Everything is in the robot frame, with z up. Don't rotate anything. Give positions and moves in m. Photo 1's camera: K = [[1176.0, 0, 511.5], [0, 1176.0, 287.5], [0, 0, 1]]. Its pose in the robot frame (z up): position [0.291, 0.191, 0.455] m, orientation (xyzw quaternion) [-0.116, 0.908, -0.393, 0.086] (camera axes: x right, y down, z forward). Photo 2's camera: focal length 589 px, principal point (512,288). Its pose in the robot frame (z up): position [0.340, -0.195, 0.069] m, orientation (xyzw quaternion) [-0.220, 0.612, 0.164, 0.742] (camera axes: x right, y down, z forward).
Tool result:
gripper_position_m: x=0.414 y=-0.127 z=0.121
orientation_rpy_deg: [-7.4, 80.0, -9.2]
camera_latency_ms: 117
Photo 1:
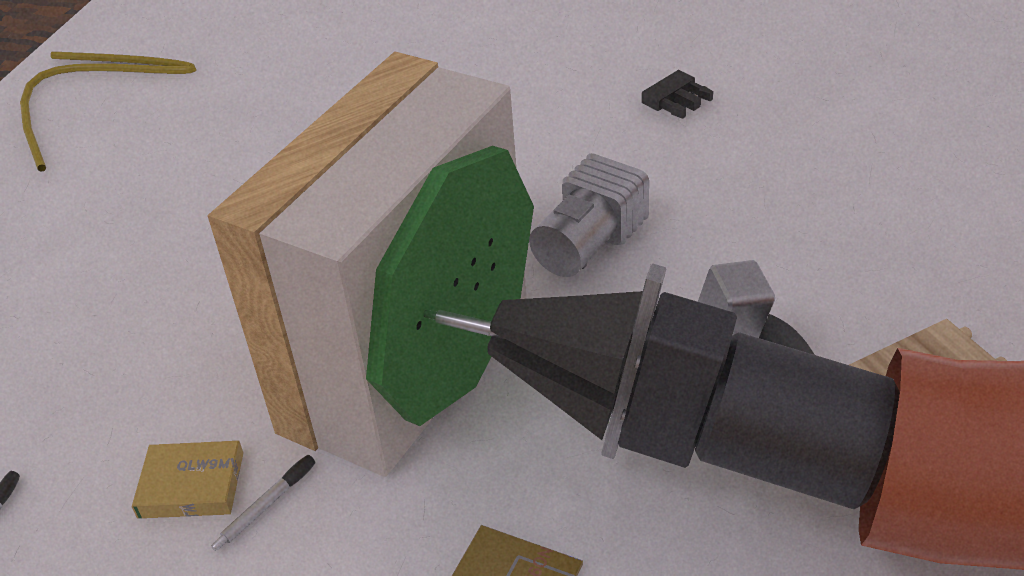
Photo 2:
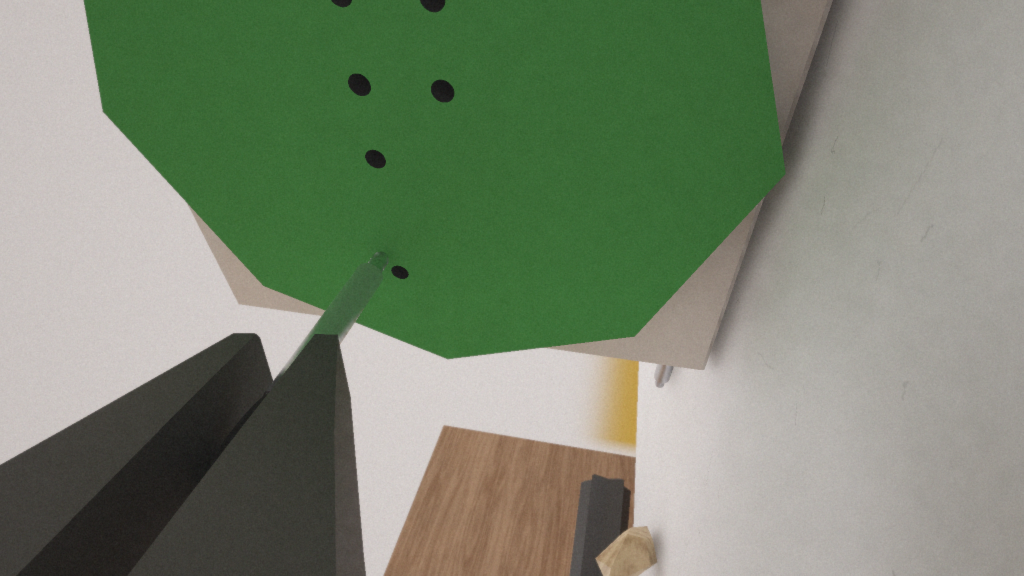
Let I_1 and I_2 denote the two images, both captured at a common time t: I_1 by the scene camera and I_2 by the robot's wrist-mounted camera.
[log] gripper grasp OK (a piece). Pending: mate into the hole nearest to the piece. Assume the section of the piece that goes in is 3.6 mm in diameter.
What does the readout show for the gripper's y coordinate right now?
-0.127 m
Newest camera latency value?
117 ms
